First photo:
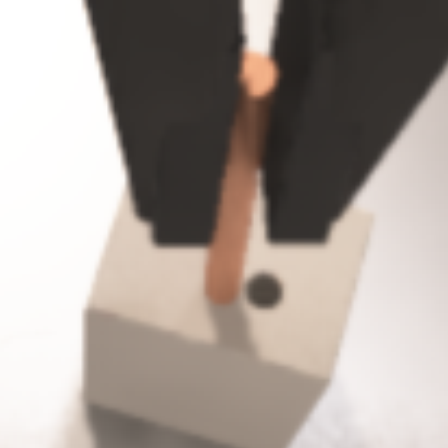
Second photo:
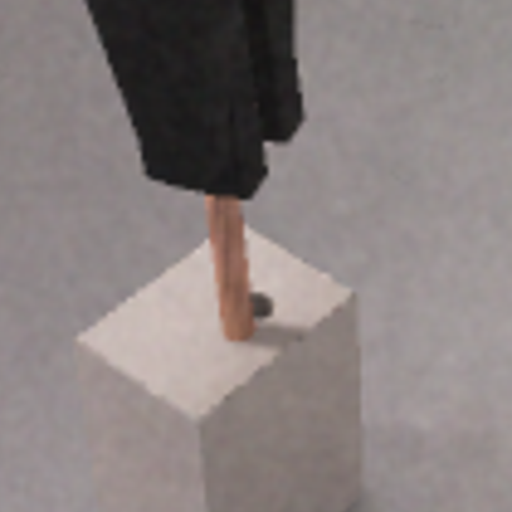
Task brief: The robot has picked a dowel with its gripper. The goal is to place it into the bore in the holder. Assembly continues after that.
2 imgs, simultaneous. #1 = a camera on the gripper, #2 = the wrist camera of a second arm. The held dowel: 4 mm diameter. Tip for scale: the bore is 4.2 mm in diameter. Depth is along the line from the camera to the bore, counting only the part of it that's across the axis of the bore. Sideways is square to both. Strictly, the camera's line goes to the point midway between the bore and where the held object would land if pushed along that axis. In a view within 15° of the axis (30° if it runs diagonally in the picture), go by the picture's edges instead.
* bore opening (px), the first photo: x=264, y=290
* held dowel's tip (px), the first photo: x=221, y=288
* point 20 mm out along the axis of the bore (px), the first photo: x=291, y=221
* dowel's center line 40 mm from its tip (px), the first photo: x=242, y=126
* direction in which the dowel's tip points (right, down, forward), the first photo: [0.10, 0.18, 0.98]
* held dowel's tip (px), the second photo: x=238, y=329
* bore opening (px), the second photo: x=257, y=306
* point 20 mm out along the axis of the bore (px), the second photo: x=249, y=188
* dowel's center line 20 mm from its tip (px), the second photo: x=225, y=218
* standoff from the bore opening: 0 mm
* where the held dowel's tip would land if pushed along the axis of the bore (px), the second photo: x=239, y=331
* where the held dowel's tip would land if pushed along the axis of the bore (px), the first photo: x=221, y=288
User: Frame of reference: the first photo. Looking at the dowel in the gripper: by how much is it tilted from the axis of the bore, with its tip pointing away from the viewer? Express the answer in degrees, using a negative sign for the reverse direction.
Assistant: 1
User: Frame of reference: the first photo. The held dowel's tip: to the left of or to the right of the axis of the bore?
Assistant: left
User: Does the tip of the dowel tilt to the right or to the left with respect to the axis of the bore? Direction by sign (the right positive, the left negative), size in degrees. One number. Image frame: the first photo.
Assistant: 3
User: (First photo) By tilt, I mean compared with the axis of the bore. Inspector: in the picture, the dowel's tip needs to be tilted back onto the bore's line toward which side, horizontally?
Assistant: Left
